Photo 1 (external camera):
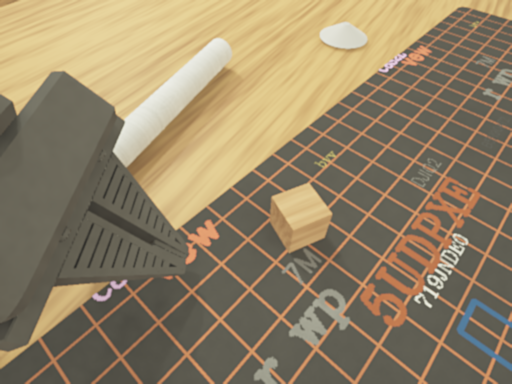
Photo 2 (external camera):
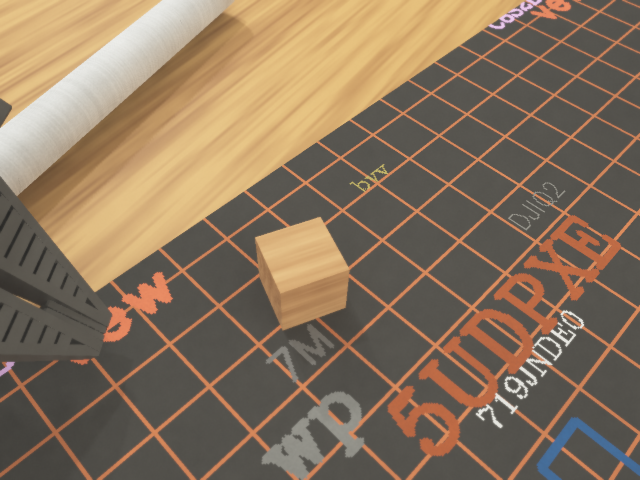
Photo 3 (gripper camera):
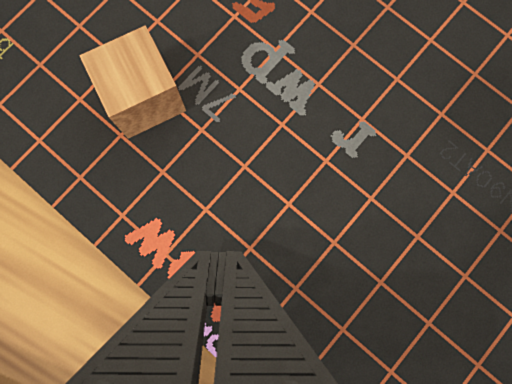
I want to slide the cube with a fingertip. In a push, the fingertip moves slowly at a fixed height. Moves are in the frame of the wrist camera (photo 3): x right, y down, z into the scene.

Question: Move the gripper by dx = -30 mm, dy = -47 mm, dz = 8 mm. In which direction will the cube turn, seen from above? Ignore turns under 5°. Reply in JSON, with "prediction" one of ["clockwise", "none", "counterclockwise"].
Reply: {"prediction": "clockwise"}

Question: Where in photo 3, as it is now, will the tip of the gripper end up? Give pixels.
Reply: (123, 101)

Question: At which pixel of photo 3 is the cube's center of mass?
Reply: (136, 85)
